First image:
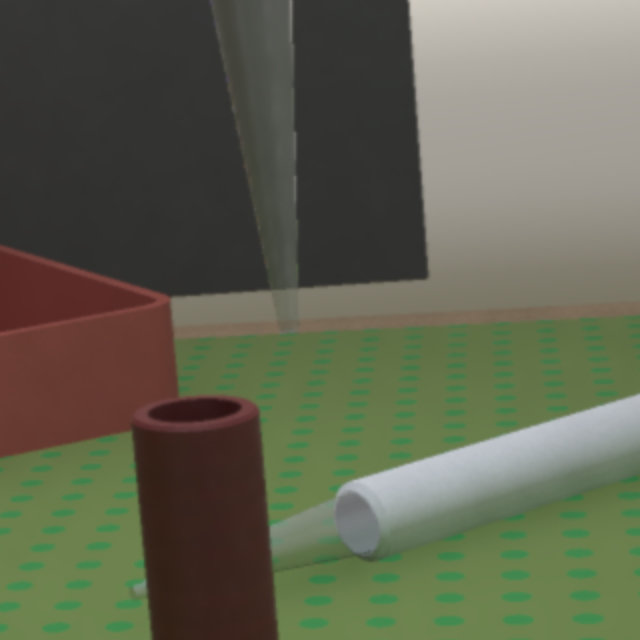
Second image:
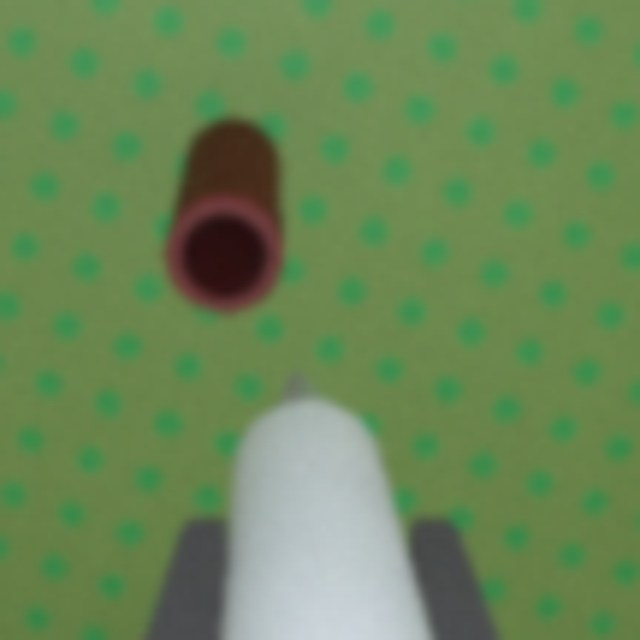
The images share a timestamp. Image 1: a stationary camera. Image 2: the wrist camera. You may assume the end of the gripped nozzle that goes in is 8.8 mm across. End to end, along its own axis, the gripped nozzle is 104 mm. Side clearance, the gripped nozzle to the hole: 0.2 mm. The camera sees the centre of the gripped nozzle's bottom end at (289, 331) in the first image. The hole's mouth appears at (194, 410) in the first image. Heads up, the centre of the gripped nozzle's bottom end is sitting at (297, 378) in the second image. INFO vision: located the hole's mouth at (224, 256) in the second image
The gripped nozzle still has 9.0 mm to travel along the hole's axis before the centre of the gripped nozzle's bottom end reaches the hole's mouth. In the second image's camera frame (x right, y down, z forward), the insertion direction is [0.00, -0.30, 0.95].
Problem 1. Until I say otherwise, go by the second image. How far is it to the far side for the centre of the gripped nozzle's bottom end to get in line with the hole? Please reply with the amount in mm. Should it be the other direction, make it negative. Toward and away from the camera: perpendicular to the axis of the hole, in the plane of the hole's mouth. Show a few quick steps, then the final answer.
The second image: tip at (297, 378), hole at (224, 256)
The first image: tip at (289, 331), hole at (194, 410)
Let g be the gap along the axis, d the offset away from the second image's camera, and s the offset to the right in the second image
s ≈ 7.6 mm
In the second image it looks 11.5 mm out along the axis: 0.25 g + 0.96 d - 0.08 s = 11.5
In the first image it looks 6.6 mm out along the axis: 0.97 g - 0.25 d + 0.05 s = 6.6
Solving: g = 9.1 mm, d = 10.3 mm
So: -10.3

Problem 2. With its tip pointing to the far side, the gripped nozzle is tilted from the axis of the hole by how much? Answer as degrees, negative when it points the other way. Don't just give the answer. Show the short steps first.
If it were straight, the gripped nozzle would be seen about 19° from end-on
It's seen about 11° from end-on
Its back end leans 19 - 11 = 8° to the near side, so its tip points to the far side
So: 8
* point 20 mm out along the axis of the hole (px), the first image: (176, 208)
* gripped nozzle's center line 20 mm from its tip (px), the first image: (264, 115)
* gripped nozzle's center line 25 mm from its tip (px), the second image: (303, 433)
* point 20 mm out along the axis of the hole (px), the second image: (219, 311)
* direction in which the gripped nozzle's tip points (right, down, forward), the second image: [0.00, -0.17, 0.99]
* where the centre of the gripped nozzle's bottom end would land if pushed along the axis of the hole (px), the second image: (296, 351)
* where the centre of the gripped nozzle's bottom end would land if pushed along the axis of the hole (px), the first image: (297, 425)

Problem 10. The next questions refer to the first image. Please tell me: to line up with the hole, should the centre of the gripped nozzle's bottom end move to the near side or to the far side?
far side
